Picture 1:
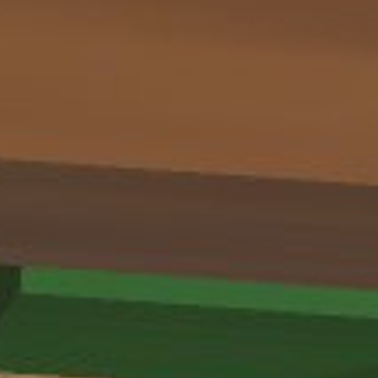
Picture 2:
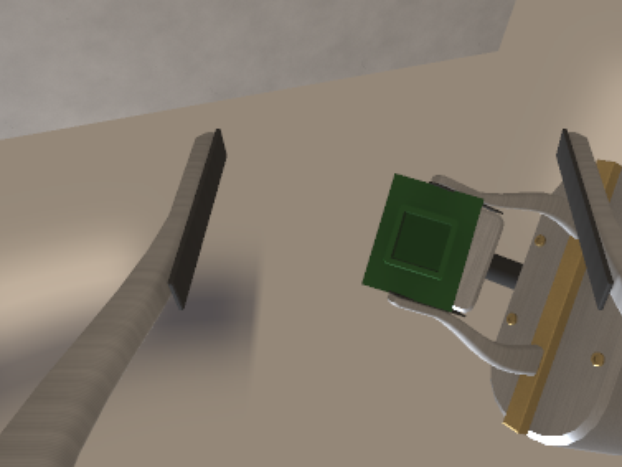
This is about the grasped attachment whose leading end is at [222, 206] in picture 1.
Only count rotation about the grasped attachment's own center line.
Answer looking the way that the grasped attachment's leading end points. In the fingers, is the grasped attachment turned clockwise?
yes
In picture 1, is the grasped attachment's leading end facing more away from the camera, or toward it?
away
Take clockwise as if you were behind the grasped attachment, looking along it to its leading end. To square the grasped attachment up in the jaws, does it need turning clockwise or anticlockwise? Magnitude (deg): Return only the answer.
anticlockwise, 4°
